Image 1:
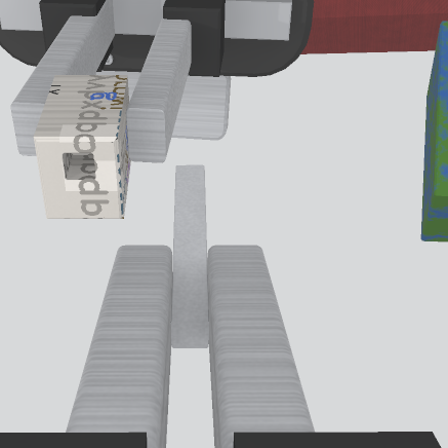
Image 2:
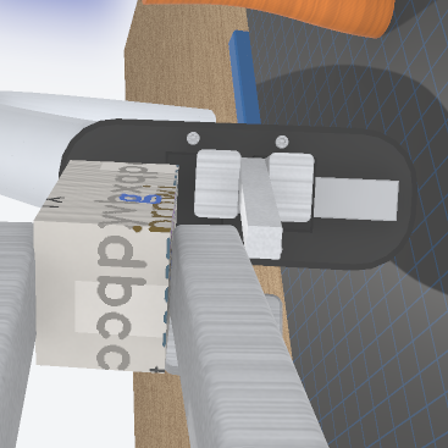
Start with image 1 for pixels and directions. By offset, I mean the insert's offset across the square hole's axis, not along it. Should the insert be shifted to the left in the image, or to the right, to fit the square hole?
It should be shifted to the left.
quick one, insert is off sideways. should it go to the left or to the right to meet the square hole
to the left
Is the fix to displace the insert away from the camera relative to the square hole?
Yes
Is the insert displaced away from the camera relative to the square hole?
No
